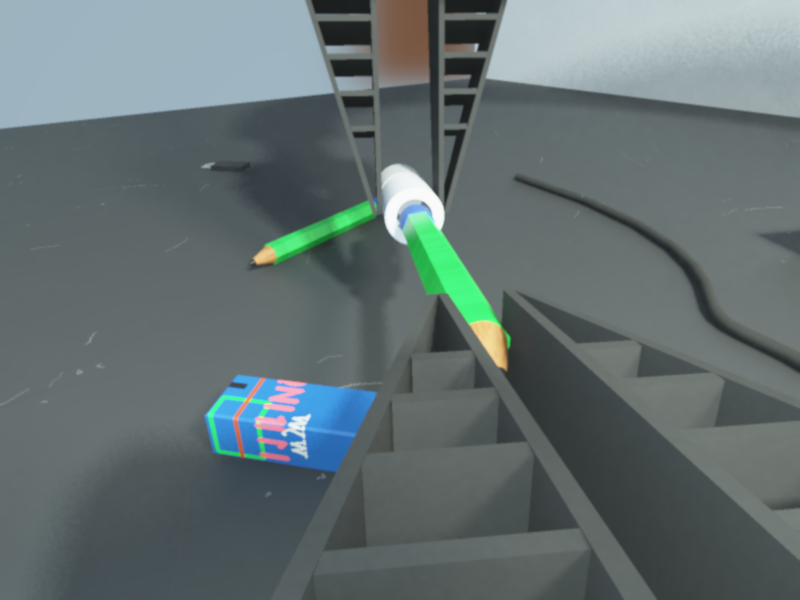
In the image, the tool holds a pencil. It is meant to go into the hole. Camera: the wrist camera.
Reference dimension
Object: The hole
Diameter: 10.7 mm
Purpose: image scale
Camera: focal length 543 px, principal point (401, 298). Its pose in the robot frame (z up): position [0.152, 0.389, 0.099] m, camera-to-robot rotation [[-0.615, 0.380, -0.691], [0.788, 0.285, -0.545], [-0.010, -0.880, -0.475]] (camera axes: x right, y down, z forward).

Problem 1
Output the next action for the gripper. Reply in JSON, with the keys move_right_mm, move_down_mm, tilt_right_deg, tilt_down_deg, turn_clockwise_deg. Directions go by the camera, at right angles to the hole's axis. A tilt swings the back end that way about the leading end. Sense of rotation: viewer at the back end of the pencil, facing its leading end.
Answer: {"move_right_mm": 0.0, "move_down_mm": -0.5, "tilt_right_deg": 0, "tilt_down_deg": 0, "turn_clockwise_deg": 0}

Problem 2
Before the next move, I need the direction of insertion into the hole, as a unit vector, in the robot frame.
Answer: [-0.72, -0.68, -0.12]

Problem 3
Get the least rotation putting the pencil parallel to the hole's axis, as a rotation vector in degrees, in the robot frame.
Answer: [0, 0, 0]

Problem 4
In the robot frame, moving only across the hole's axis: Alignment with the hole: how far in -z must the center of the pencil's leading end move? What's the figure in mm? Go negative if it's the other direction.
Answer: -0.5

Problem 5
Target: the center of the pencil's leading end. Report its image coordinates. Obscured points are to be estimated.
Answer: (415, 219)

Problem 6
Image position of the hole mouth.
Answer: (414, 217)

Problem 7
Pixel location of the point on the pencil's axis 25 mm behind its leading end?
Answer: (427, 243)

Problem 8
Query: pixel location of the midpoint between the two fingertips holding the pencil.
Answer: (474, 334)

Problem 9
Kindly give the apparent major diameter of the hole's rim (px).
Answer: 37

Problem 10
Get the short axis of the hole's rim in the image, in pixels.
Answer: 36

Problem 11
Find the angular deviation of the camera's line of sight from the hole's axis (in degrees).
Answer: 14

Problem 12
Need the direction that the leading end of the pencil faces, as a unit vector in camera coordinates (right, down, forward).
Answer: [-0.10, -0.36, 0.93]

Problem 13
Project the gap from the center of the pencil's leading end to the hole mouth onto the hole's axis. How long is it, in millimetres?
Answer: Can't tell exactly when looking along the axis: roughly 0 to 15 mm. A side view would help.

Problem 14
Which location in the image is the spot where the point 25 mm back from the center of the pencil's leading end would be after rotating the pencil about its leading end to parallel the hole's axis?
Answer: (427, 243)

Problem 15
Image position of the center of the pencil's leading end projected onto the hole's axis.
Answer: (415, 218)

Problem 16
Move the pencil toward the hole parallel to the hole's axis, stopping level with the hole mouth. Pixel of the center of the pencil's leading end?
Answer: (414, 219)
